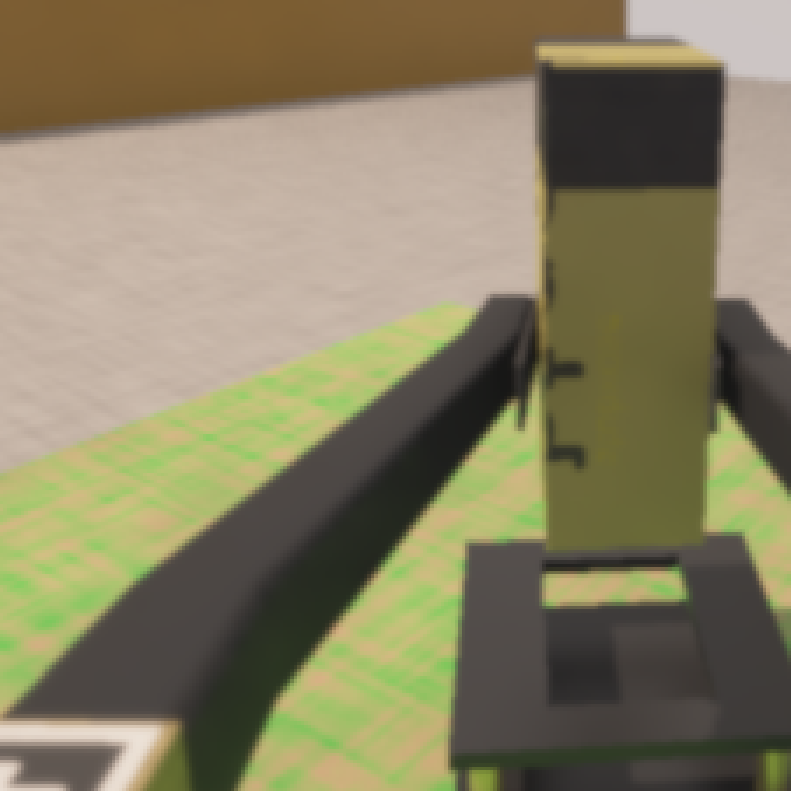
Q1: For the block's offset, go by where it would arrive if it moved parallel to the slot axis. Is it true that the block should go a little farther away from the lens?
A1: Yes

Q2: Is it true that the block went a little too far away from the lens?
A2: No

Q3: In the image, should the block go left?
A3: No

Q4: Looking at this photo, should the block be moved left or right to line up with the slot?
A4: It should be moved right.

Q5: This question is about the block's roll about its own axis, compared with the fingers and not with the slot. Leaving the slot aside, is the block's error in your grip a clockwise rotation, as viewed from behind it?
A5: No

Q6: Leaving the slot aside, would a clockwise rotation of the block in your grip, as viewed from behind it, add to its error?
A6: No
